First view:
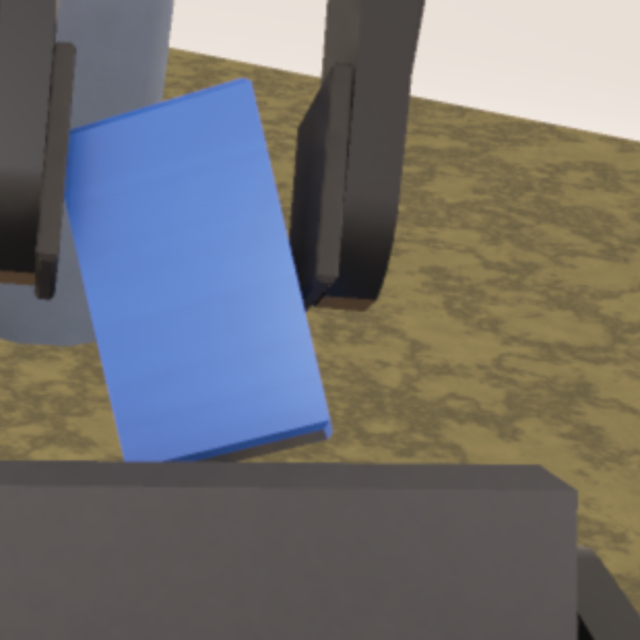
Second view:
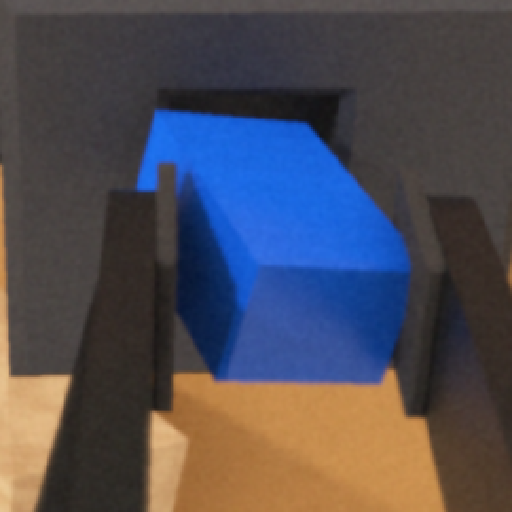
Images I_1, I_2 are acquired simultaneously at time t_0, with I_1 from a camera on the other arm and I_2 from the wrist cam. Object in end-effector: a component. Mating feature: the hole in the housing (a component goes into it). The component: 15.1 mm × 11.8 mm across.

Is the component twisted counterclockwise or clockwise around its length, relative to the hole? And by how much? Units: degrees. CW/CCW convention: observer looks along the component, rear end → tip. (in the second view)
Clockwise, 12 deg
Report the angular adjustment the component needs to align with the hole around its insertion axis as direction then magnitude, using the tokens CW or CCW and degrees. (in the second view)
CCW 12
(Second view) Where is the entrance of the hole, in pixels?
(253,161)
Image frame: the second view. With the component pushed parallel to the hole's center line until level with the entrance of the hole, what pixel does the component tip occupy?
(213,160)
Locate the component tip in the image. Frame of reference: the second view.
(215,170)
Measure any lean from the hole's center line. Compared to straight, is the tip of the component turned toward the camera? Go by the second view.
Yes
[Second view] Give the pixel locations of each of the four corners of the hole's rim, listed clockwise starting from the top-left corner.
(170,101), (342,100), (331,217), (167,219)
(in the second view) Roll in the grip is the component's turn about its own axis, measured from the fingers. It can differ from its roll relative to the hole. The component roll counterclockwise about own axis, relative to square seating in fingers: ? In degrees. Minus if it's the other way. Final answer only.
-12
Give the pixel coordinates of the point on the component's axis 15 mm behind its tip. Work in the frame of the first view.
(190,267)
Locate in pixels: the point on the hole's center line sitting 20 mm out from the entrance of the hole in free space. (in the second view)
(281,275)
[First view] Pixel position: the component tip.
(234,457)
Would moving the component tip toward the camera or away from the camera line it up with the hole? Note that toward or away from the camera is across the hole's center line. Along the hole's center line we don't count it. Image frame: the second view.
Away
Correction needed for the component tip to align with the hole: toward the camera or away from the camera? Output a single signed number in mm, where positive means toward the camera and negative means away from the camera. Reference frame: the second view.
-1.0
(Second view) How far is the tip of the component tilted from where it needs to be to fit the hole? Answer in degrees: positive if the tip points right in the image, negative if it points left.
-13°
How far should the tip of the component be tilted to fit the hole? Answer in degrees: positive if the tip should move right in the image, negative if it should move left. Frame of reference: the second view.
+13°
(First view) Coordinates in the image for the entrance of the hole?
(184,482)
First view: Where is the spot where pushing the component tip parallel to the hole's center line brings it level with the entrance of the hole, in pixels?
(234,483)
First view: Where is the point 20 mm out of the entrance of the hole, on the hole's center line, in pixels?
(186,223)
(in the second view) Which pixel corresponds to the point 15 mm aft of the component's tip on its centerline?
(272,253)
